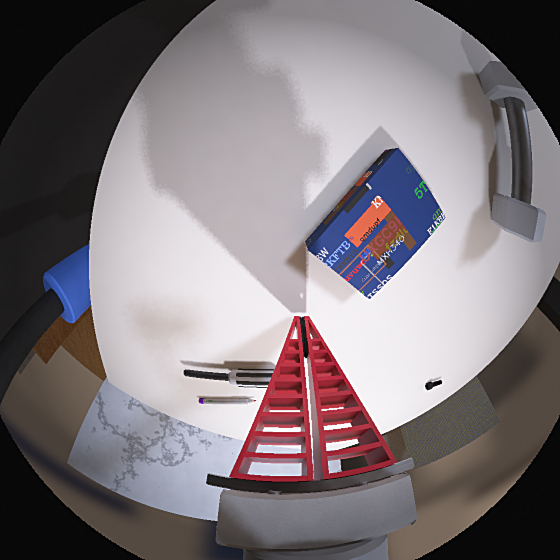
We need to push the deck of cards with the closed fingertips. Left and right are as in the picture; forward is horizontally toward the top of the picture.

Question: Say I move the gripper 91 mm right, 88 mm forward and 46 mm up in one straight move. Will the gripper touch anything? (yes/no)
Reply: no

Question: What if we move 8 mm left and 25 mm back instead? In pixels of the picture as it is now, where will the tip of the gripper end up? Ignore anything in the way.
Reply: (291, 339)
